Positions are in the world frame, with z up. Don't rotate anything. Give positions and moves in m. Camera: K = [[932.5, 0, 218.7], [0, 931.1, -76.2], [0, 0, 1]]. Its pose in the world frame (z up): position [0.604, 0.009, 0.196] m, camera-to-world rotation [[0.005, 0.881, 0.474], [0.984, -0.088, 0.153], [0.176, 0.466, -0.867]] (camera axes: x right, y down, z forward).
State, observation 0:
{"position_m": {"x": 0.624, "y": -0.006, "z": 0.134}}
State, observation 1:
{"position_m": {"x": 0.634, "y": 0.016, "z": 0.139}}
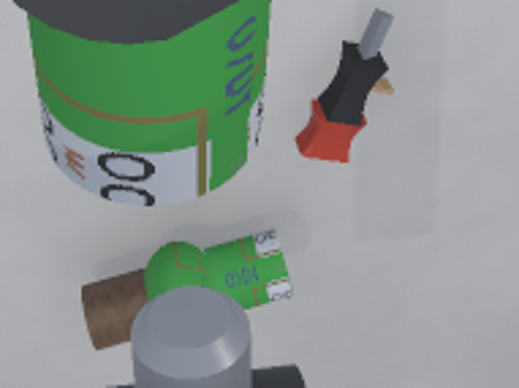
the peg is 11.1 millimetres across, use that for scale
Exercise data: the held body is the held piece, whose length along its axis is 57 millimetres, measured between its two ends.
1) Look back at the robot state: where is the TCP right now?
{"x": 0.634, "y": 0.016, "z": 0.139}
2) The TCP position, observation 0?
{"x": 0.624, "y": -0.006, "z": 0.134}
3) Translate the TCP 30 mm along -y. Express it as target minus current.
{"x": 0.000, "y": -0.030, "z": 0.000}
